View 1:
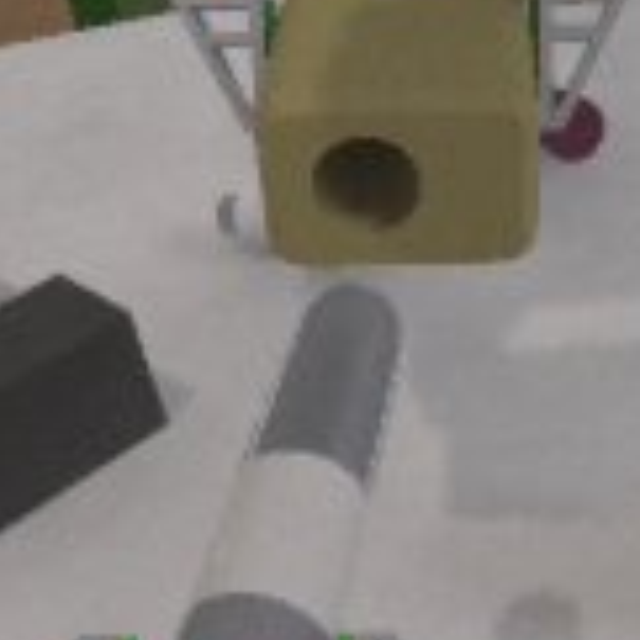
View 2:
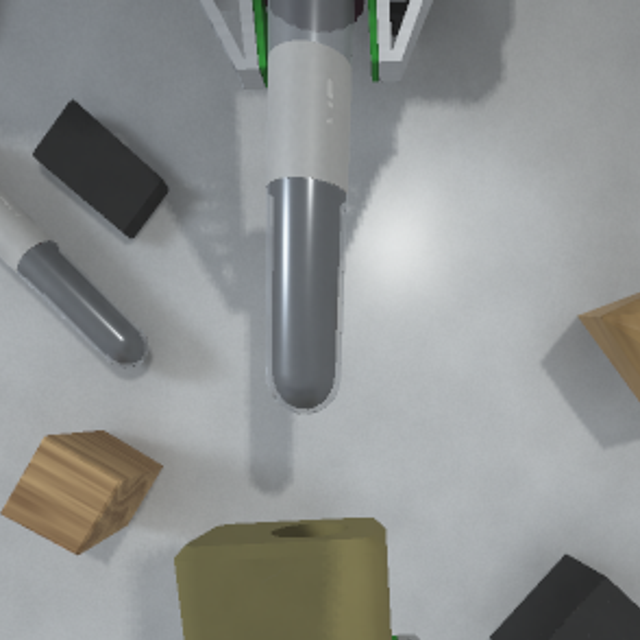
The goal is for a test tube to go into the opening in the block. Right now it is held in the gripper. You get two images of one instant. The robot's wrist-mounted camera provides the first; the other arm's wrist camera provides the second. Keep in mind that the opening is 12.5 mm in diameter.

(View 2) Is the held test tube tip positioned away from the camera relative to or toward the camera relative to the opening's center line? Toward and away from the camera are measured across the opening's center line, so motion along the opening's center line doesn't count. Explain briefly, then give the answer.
View 2: tip at [303, 413], opening at [310, 529]
View 1: tip at [360, 301], opening at [366, 185]
Let g be the gap along the axis, d the offset away from view 2's camera, and s the offset to the right in view 2
s ≈ 0.3 mm
In view 2 it looks 18.8 mm out along the axis: 0.98 g + 0.18 d = 18.8
In view 1 it looks 11.8 mm out along the axis: 0.5 g + 0.83 d + 0.25 s = 11.8
Solving: g = 18.7 mm, d = 2.9 mm
So: away
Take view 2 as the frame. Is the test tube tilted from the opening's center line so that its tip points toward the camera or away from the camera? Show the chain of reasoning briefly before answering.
Tip at [303, 413]
50 mm back along its center line: [310, 52]
If it were straight, that would be at [276, 63]
The difference has a component of 15.2 px toward the camera
At about 4.75 px/mm, that's 15.2 / 4.75 = 3.2 mm
Its tail end leans asin(3.2 / 50) = 4° that way, so its tip points away from the camera
So: away
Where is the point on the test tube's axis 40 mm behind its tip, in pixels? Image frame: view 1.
[279, 572]
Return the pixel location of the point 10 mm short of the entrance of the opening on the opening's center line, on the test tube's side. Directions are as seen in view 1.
[362, 233]
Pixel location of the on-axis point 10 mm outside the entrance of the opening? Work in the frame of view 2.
[305, 468]
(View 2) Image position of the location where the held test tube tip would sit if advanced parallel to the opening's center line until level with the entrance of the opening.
[311, 526]
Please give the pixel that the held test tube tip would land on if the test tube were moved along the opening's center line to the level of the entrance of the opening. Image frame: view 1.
[369, 208]
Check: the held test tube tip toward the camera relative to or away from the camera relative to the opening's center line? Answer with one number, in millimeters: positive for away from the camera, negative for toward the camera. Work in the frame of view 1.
2.9
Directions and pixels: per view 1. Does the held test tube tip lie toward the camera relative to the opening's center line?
no
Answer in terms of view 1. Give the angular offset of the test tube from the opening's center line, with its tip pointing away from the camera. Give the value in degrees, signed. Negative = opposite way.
2
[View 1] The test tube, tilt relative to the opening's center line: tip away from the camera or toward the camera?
away
